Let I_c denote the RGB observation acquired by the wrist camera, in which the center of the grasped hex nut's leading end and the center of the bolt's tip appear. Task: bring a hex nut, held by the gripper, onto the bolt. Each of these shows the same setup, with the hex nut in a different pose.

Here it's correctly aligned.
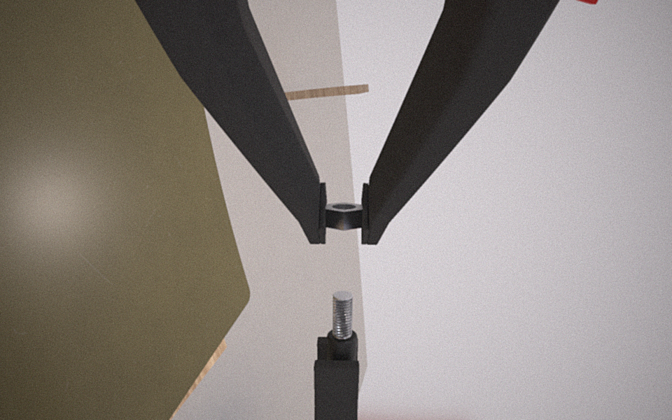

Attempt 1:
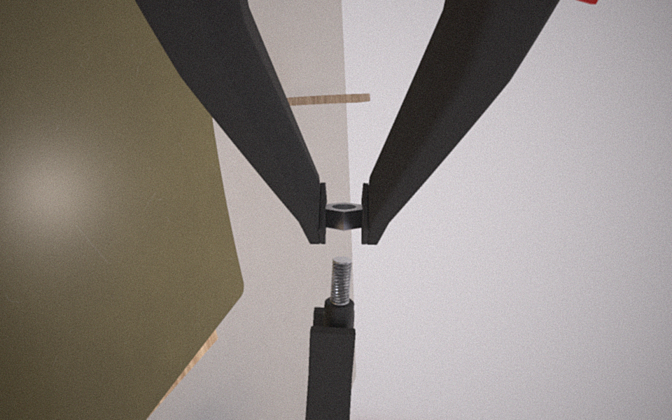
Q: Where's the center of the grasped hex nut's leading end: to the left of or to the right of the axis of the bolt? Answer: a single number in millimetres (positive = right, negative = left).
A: -0.3
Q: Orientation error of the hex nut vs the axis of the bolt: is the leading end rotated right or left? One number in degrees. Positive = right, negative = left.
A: 2.7

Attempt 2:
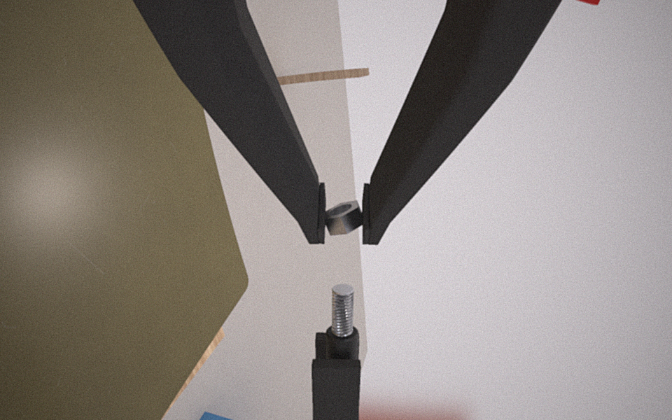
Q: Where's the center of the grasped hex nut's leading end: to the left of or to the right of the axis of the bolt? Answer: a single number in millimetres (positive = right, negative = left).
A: 1.2
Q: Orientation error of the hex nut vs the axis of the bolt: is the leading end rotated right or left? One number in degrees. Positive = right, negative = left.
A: 21.3

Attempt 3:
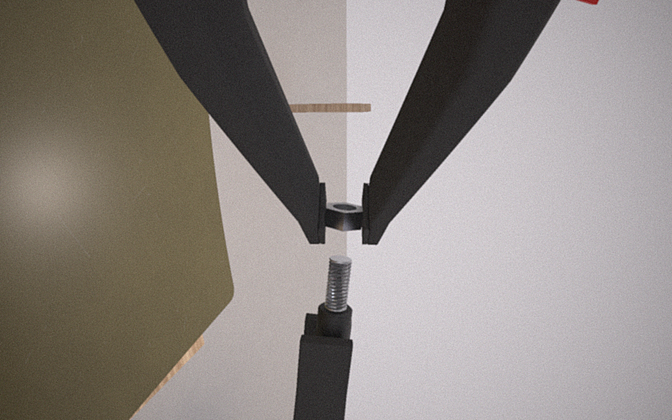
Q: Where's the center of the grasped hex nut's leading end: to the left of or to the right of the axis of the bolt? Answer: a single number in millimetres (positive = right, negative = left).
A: -0.5
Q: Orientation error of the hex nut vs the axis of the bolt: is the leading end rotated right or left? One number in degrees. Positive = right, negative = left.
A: -0.2

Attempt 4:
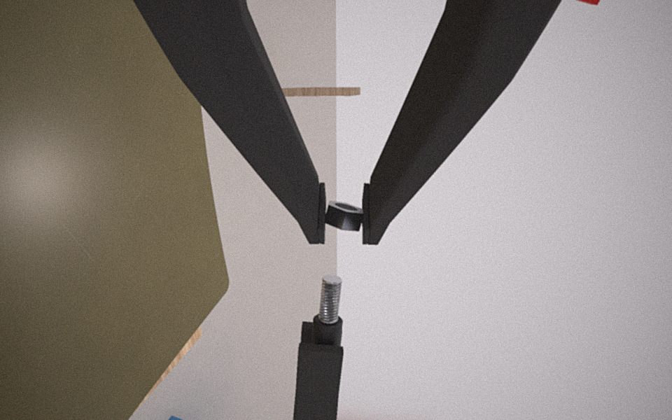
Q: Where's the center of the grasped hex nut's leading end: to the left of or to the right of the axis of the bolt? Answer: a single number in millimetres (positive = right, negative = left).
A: 1.4
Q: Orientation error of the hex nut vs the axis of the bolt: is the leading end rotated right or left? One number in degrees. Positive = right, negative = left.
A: -8.9

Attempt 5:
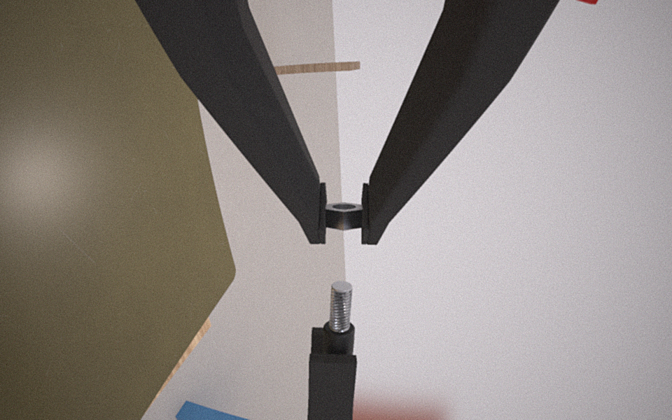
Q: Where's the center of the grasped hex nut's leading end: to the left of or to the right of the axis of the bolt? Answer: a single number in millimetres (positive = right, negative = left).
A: -0.7
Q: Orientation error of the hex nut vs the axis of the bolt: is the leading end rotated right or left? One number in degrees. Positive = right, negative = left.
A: 2.7

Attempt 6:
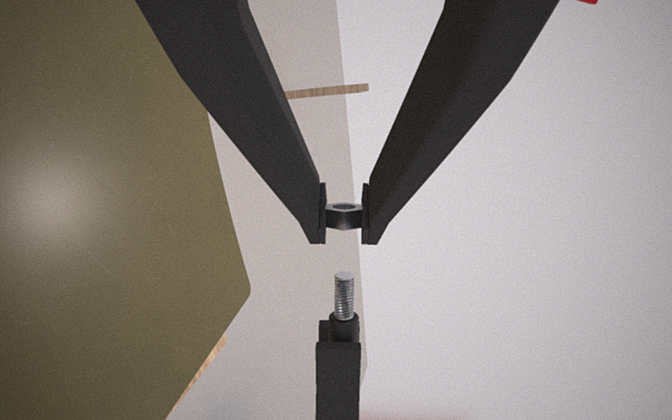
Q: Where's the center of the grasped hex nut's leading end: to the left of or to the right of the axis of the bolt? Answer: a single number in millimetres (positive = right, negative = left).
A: -0.6
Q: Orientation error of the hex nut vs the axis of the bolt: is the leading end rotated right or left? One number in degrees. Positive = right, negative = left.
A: 0.0

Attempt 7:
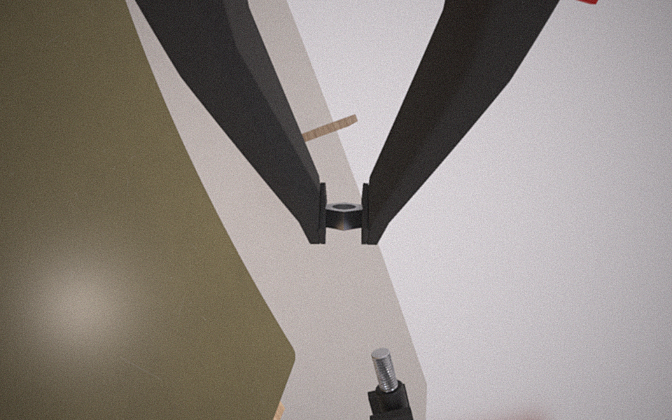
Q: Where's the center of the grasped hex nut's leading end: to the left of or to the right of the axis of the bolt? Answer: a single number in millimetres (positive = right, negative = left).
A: -1.2
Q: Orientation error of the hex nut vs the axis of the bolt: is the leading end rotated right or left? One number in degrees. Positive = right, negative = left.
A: -14.9
